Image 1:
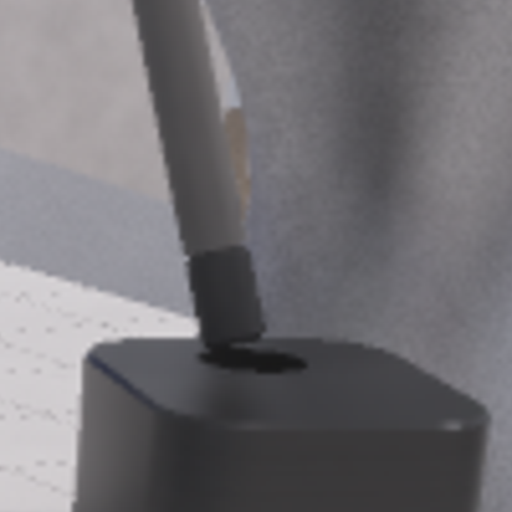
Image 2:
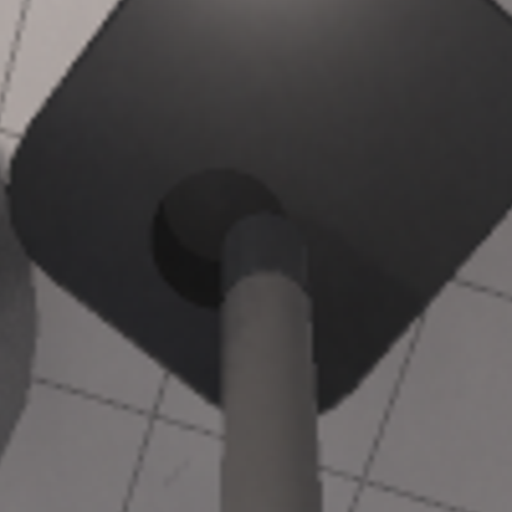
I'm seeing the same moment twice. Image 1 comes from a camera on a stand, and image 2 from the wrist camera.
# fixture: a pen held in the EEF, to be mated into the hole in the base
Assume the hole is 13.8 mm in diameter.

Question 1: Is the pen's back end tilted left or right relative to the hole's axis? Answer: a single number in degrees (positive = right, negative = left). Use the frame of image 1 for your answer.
-17
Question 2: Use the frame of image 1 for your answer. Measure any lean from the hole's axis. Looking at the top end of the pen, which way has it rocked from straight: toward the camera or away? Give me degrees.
Away from the camera, 9°
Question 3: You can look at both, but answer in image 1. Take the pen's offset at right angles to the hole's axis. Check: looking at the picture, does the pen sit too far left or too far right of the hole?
Too far left
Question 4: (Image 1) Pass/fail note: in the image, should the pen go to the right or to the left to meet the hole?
To the right
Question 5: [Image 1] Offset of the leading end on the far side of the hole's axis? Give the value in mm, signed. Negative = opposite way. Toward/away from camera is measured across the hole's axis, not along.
-3.6
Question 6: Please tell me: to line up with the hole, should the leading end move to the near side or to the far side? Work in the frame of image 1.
Far side
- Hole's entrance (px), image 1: [252, 360]
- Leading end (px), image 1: [235, 345]
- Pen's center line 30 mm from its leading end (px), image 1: [185, 98]
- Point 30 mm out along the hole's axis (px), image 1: [274, 113]
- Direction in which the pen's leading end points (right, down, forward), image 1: [0.22, 0.96, 0.16]
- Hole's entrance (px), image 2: [220, 240]
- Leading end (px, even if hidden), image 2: [264, 245]
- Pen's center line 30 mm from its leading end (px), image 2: [269, 430]
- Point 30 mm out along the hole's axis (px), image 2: [211, 313]
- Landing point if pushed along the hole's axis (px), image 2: [264, 240]
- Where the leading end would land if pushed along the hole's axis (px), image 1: [233, 365]
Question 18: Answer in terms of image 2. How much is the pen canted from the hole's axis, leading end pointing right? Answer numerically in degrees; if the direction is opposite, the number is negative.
-1
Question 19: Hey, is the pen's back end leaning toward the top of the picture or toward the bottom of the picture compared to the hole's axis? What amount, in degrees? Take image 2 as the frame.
Down, 19°
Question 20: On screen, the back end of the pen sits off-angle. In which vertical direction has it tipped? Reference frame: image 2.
Down
